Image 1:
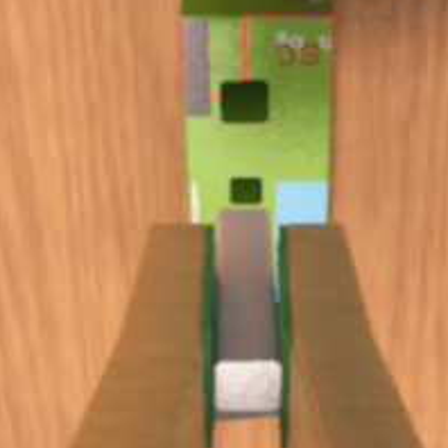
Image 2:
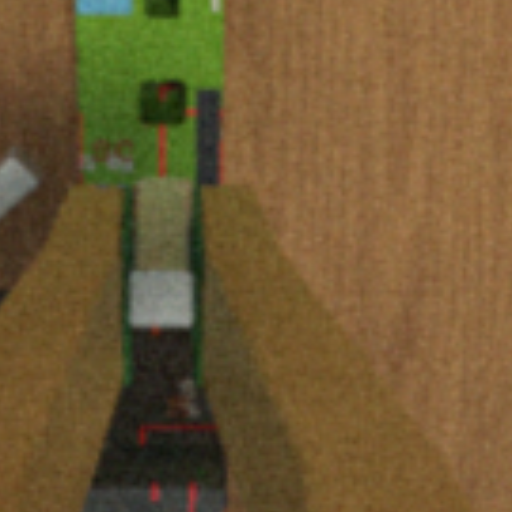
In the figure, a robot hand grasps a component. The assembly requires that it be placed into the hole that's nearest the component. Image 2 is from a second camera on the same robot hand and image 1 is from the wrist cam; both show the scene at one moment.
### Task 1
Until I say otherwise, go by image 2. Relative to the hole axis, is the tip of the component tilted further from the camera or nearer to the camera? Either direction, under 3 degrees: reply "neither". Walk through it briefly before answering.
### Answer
If it were straight, the component would be seen about 22° from end-on
It's seen about 22° from end-on
Its tail end leans 22 - 22 = 0°
So: neither

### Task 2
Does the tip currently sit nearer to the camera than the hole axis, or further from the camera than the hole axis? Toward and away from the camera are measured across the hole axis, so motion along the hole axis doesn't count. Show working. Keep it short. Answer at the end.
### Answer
Image 2: tip at [165, 202], hole at [163, 103]
Image 1: tip at [243, 230], hole at [244, 102]
Let g be the gap along the axis, d the offset away from image 2's camera, and s the offset to the right in image 2
s ≈ 0.4 mm
In image 2 it looks 14.6 mm out along the axis: 0.29 g + 0.96 d = 14.6
In image 1 it looks 18.0 mm out along the axis: 0.49 g - 0.87 d - 0.01 s = 18.0
Solving: g = 41.5 mm, d = 2.7 mm
So: further

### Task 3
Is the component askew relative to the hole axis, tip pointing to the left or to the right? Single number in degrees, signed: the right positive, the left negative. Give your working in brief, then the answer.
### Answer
Tip at [165, 202]
30 mm back along its center line: [161, 291]
If it were straight, that would be at [164, 290]
The difference has a component of 3.7 px to the left
At about 8.05 px/mm, that's 3.7 / 8.05 = 0.5 mm
Its tail end leans asin(0.5 / 30) = 1° that way, so its tip points to the right
So: 1
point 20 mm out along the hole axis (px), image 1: [245, 164]
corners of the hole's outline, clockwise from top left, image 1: [219, 80], [269, 79], [269, 123], [220, 124]
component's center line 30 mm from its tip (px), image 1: [247, 374]
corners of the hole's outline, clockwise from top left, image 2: [138, 80], [187, 79], [187, 125], [139, 126]
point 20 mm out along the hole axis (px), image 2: [162, 139]
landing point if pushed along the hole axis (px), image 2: [165, 116]
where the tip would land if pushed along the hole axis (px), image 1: [242, 89]

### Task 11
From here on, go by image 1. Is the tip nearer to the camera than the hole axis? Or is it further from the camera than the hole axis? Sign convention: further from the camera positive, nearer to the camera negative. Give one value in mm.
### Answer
-2.5
